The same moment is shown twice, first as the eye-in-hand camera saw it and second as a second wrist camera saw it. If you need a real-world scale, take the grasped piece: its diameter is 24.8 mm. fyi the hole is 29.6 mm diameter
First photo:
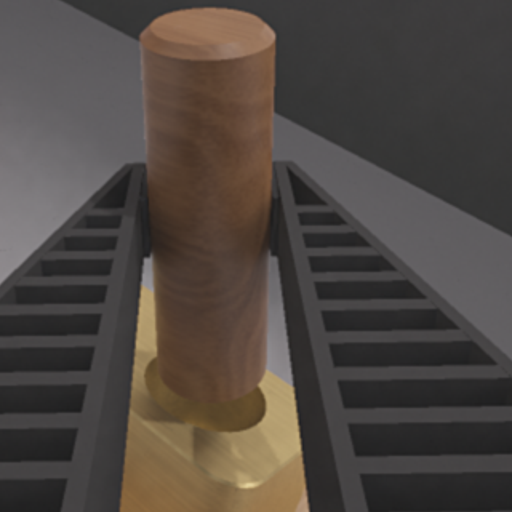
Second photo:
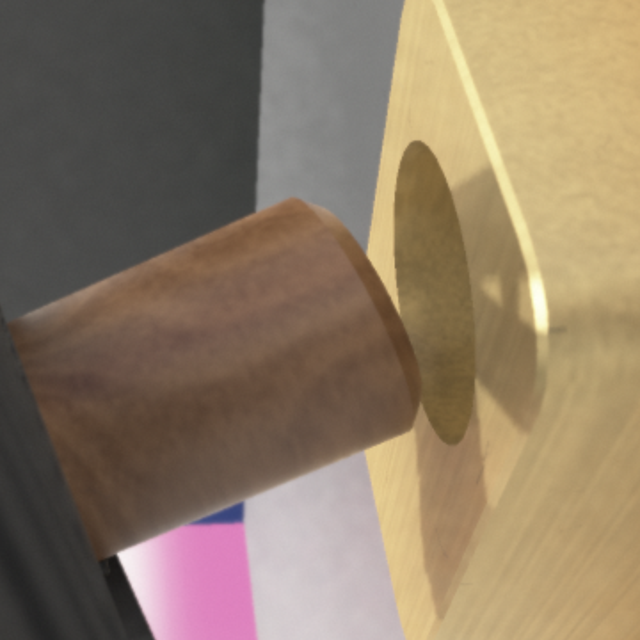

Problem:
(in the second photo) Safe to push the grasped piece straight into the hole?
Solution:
Not yet. Tilt the grasped piece's tail end 19° toward the top of the picture and 4° to the far side, pivoting on its tip. Then slide it straight in.

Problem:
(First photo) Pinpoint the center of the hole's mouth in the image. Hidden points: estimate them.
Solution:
(205, 388)

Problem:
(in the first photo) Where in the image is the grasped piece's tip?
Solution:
(212, 368)

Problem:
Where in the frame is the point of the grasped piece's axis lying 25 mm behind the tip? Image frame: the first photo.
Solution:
(210, 279)

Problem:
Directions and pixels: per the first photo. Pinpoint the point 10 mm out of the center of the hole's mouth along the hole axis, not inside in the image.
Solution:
(218, 352)

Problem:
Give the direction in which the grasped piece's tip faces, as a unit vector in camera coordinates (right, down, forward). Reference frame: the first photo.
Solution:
[0.01, 0.90, 0.44]

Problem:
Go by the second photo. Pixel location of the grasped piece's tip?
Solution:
(364, 304)

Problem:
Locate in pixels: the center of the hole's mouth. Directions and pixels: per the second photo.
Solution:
(428, 291)

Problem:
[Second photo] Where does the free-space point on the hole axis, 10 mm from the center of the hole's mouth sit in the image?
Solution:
(321, 299)

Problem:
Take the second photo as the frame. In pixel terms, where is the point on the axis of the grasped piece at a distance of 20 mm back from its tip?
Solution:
(174, 386)

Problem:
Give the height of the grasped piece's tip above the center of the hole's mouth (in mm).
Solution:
6.3

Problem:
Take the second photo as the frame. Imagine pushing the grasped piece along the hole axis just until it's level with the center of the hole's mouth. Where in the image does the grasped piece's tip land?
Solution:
(432, 299)

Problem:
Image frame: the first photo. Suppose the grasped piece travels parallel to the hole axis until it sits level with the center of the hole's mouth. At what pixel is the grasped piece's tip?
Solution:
(204, 391)
